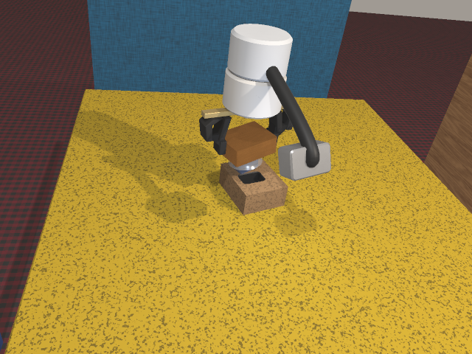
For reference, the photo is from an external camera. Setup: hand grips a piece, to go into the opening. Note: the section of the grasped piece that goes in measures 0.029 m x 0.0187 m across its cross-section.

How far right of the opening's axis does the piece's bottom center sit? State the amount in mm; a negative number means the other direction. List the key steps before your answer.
Bottom at [245, 168], opening at [251, 177]
Gap along the axis ≈ 7.1 mm
Pushed straight in, it lands at [244, 172]
Its miss has a component of 7.8 px left
Scale that way ≈ 0.8 px/mm
Offset = 7.8 / 0.8 = 9.8 mm
Answer: -9.8
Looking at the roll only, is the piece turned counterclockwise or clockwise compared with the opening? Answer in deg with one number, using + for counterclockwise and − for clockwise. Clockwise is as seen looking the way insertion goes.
+8
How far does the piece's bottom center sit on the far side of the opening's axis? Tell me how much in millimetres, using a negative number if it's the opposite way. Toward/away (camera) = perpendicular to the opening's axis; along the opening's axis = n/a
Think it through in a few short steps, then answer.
Bottom at [245, 168], opening at [251, 177]
Gap along the axis ≈ 7.1 mm
Pushed straight in, it lands at [244, 172]
Its miss has a component of 3.7 px farther from the camera
Scale that way ≈ 0.45 px/mm
Offset = 3.7 / 0.45 = 8.2 mm
Answer: +8.2
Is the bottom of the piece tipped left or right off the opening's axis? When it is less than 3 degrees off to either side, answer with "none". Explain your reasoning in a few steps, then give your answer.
Bottom at [245, 168]
30 mm back along its center line: [245, 147]
If it were straight, that would be at [248, 147]
The difference has a component of 2.4 px left
At about 0.83 px/mm, that's 2.4 / 0.83 = 2.9 mm
Its back end leans asin(2.9 / 30) = 6° that way, so its bottom points right
Answer: right
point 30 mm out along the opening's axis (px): [254, 157]
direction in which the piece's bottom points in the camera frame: [-0.01, 0.80, 0.60]
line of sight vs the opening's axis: 56 degrees
